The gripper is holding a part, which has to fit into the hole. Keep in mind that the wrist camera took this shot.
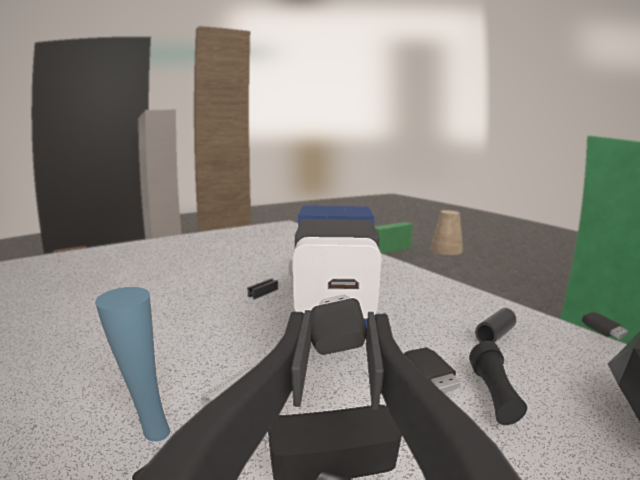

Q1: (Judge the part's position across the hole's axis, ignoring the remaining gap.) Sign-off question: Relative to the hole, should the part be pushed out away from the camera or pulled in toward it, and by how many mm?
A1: In toward the camera, 3.0 mm

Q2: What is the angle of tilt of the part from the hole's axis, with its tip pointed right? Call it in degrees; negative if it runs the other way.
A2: -2.9

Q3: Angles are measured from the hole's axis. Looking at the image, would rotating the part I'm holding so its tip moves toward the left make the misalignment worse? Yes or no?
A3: Yes

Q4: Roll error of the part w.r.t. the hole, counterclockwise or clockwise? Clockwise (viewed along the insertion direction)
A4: counterclockwise

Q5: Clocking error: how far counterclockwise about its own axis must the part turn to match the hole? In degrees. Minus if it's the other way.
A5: -13.2

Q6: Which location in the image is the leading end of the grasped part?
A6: (334, 300)

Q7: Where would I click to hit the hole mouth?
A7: (343, 284)

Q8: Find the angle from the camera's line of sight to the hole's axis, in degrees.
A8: 21.7

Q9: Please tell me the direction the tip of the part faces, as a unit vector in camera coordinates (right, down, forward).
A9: [-0.02, -0.25, 0.97]

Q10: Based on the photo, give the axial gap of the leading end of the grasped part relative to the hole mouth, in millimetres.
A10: 12.3

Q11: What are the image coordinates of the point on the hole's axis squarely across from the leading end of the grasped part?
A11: (344, 294)

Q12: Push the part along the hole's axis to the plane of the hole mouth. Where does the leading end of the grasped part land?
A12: (334, 290)

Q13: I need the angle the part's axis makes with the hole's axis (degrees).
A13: 2.9
